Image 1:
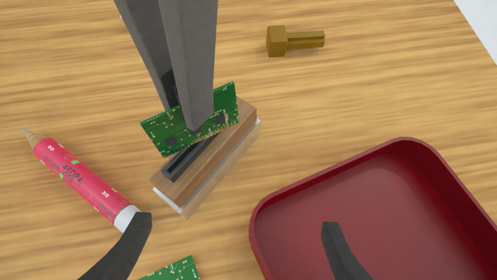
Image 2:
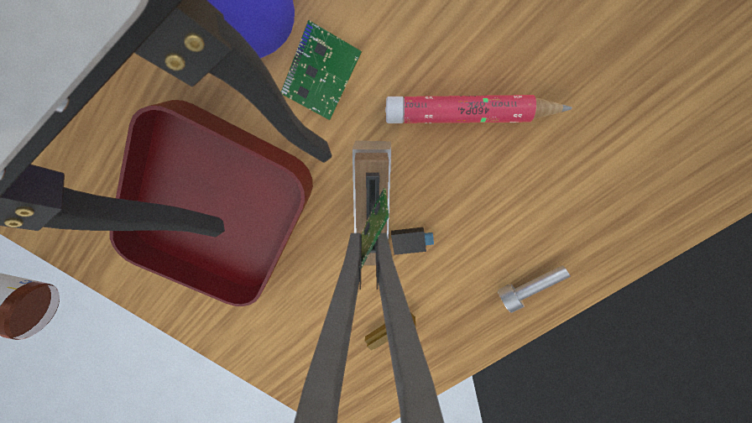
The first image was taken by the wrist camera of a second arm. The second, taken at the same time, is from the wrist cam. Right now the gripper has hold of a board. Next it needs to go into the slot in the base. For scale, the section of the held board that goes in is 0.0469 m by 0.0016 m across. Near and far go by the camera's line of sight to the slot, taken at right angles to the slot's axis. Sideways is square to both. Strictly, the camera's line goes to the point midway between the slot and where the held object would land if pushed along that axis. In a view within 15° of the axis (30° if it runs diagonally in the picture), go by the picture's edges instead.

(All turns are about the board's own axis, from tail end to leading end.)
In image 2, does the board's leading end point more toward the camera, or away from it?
away

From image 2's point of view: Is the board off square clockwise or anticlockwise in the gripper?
clockwise
